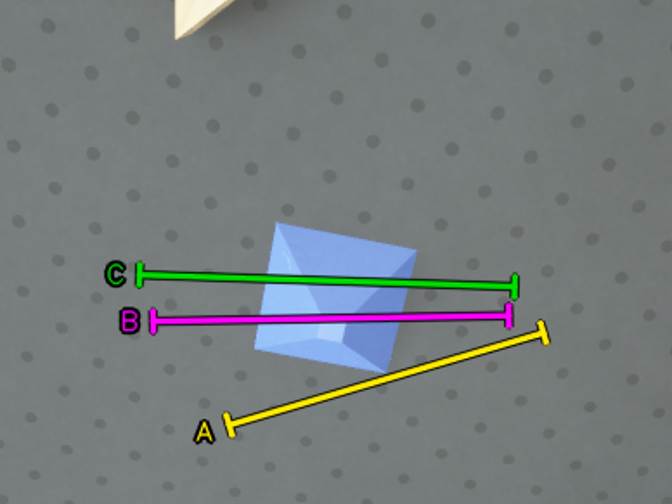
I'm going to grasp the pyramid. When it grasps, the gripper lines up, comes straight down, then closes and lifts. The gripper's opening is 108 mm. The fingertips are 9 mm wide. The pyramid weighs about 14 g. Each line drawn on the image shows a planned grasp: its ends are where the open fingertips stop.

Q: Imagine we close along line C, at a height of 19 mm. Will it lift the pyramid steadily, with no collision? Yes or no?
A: No
